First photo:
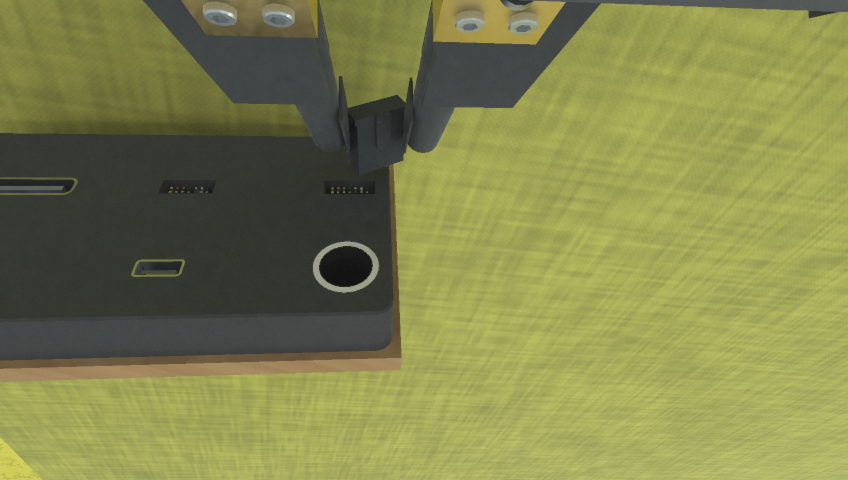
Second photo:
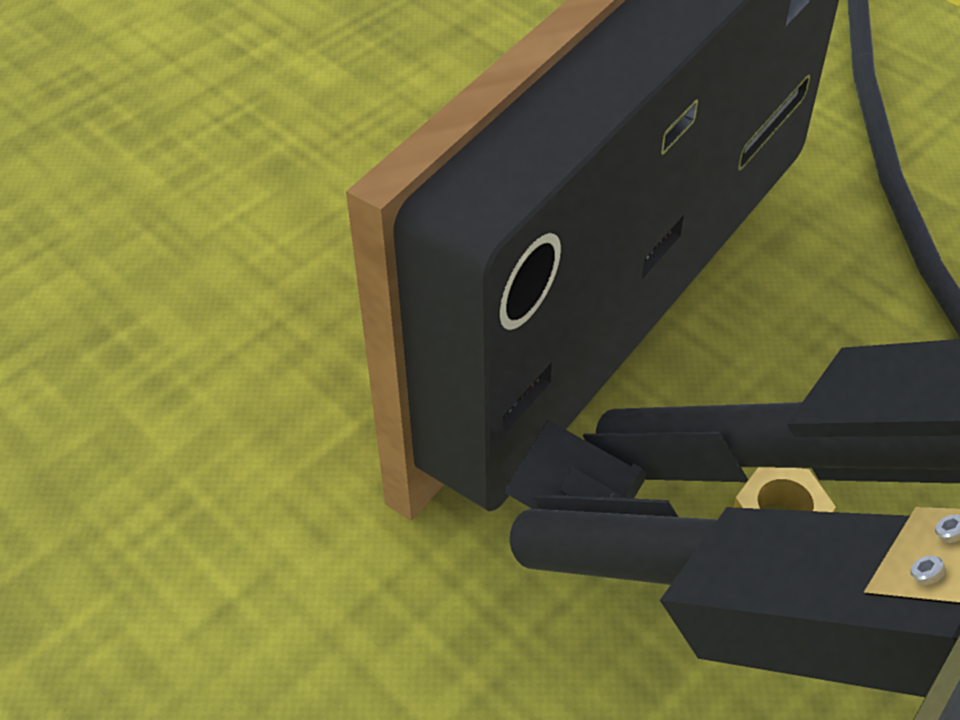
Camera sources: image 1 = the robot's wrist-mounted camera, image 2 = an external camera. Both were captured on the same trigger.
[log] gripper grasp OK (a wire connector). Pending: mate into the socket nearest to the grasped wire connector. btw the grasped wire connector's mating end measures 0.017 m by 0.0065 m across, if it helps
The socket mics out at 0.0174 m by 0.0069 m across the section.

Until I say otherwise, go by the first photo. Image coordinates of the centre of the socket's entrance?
(349, 187)

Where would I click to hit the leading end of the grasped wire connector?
(377, 162)

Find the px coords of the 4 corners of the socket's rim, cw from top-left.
(324, 180), (374, 180), (374, 193), (323, 193)

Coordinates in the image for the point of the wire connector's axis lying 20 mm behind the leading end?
(376, 112)

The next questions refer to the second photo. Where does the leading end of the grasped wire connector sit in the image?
(529, 458)

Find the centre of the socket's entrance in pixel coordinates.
(527, 398)

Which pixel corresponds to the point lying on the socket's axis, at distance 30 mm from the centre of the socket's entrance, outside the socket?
(651, 468)

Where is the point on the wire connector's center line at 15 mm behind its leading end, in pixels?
(591, 494)

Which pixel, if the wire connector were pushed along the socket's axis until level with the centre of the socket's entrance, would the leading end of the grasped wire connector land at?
(500, 441)

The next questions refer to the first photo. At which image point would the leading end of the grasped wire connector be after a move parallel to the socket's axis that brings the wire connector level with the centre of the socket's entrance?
(377, 178)

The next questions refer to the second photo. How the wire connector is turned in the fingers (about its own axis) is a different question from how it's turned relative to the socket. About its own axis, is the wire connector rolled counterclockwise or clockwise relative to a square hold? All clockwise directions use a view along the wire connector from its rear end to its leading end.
counterclockwise

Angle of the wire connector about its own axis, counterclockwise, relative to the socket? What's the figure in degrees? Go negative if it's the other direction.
27

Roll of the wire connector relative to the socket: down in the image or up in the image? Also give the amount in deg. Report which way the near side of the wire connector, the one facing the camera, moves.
down, 27 degrees

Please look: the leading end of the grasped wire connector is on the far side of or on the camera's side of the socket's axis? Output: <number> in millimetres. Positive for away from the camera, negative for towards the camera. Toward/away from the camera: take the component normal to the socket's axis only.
-1

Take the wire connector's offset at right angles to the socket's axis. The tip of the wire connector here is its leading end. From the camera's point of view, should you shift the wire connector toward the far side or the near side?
The far side

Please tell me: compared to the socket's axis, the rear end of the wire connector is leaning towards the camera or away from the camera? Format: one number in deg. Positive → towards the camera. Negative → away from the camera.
0

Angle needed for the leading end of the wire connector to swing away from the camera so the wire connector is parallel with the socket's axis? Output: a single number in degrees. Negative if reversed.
0

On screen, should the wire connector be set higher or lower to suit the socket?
higher

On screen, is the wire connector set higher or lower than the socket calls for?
lower
